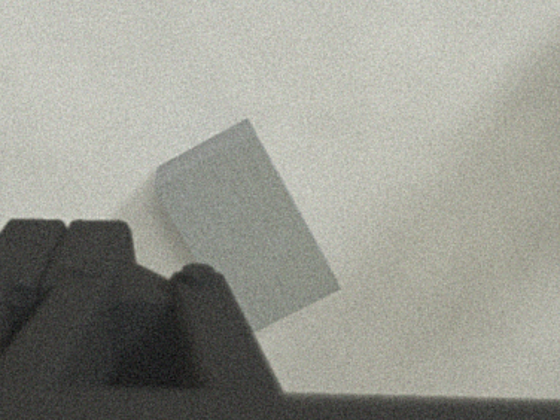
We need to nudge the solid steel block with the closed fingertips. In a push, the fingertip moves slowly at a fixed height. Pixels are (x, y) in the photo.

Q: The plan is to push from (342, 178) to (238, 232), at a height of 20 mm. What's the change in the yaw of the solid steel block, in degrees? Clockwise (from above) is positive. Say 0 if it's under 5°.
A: 0
